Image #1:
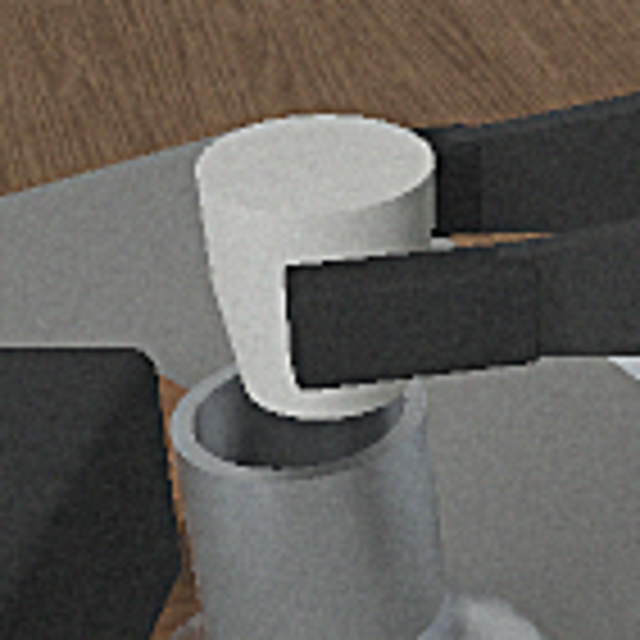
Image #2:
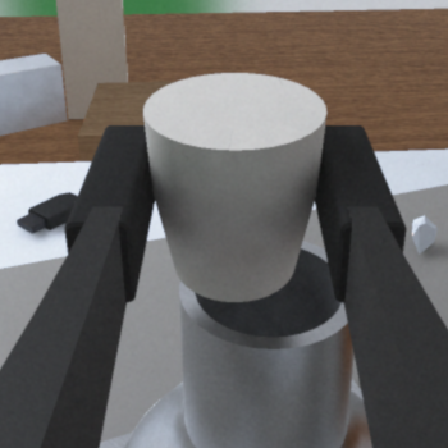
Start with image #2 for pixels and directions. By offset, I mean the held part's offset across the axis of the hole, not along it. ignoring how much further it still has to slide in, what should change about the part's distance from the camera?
make it farther
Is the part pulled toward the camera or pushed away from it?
pulled
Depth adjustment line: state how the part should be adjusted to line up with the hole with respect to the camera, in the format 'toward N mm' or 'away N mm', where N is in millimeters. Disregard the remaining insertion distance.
away 5 mm
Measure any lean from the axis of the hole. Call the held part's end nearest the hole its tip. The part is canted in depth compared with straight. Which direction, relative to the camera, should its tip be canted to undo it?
Toward the camera
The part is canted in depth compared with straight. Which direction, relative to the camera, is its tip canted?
Away from the camera
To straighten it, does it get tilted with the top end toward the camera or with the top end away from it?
Top away
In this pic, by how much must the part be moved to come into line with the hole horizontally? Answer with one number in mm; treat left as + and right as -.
-7 mm
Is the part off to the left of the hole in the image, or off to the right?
It's off to the left.
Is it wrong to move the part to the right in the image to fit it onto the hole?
No
